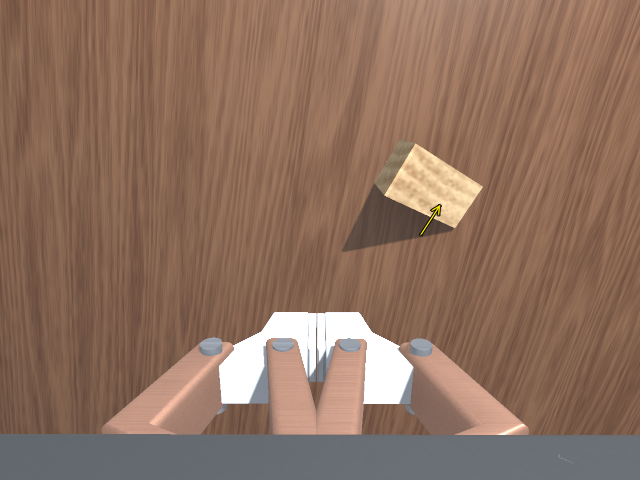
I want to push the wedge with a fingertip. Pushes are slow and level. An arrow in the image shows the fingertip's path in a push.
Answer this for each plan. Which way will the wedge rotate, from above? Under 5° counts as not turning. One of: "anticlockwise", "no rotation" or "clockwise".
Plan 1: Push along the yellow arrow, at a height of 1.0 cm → anticlockwise
